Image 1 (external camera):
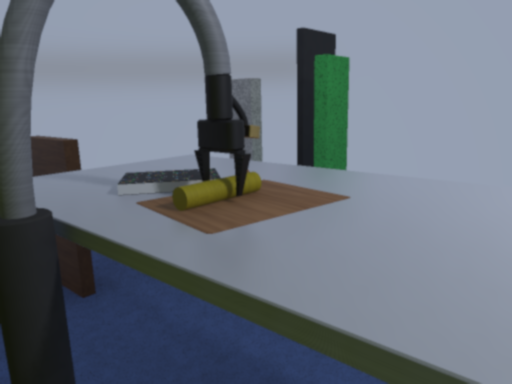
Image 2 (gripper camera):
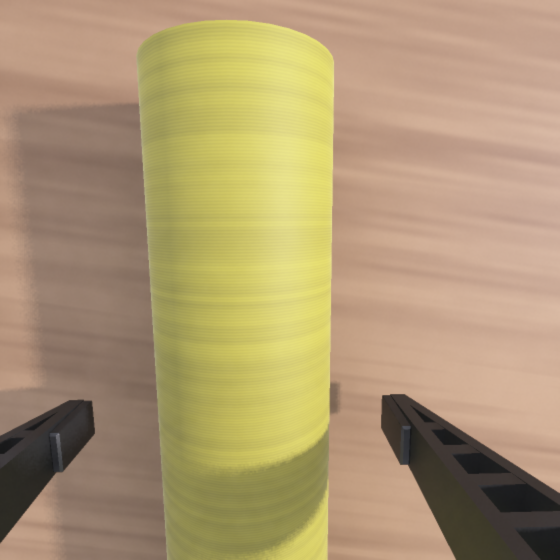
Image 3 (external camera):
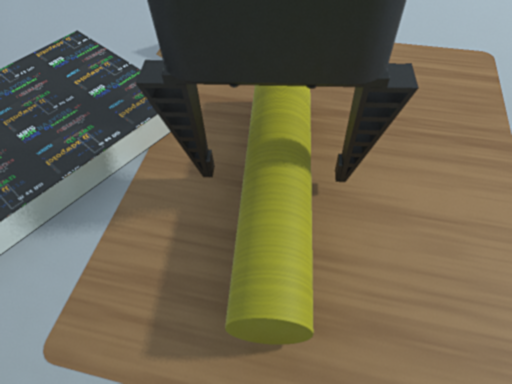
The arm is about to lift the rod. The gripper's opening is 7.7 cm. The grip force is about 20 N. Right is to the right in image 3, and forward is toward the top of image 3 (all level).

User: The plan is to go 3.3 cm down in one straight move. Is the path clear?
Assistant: No.
